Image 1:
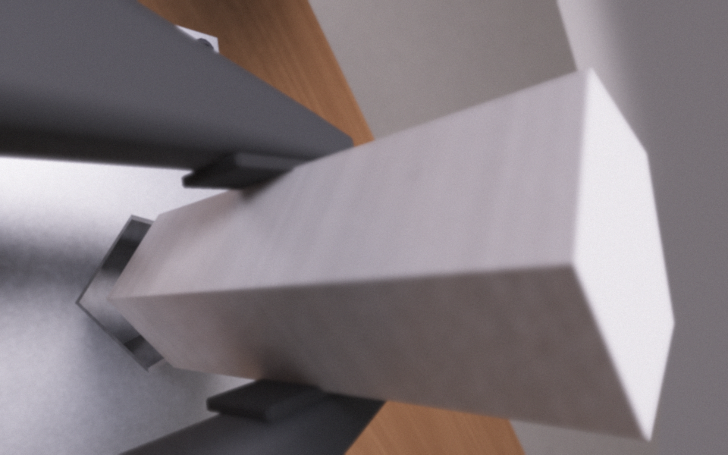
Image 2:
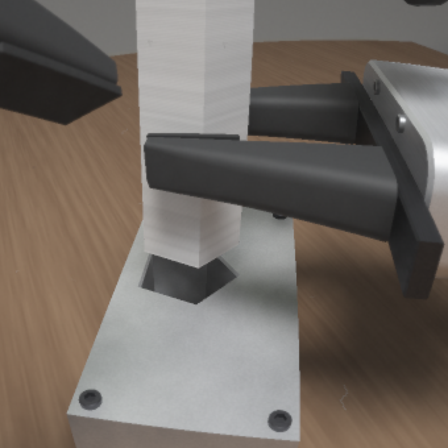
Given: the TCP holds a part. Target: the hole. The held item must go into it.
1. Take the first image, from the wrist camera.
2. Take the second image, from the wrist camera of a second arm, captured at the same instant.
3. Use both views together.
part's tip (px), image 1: (189, 286)
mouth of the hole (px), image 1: (165, 289)
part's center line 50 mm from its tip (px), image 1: (355, 271)
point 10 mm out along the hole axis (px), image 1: (186, 286)
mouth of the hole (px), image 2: (186, 270)
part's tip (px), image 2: (189, 239)
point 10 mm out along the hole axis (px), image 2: (186, 248)
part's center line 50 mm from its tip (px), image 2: (192, 99)
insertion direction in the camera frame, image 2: [0.06, 0.77, 0.64]
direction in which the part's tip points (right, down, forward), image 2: [0.03, 0.77, 0.64]
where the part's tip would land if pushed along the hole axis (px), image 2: (189, 271)
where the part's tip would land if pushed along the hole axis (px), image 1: (160, 290)
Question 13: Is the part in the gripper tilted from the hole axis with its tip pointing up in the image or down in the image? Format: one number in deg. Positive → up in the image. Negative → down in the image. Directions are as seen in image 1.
0.5
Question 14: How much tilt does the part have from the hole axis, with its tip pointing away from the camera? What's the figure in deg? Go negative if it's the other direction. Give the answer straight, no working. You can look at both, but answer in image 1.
1.7
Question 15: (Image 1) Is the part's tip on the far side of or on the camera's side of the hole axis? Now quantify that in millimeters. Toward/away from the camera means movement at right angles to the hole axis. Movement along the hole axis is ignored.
camera's side, 1.1 mm
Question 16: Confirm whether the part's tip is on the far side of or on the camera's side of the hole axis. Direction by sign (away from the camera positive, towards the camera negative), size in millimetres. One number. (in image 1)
-1.1
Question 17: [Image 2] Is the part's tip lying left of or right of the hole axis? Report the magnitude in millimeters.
right, 1.1 mm
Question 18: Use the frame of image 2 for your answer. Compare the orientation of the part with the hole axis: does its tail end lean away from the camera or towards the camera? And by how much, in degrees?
away, 0.2°
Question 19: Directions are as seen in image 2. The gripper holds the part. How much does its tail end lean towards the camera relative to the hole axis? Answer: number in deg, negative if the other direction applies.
-0.2
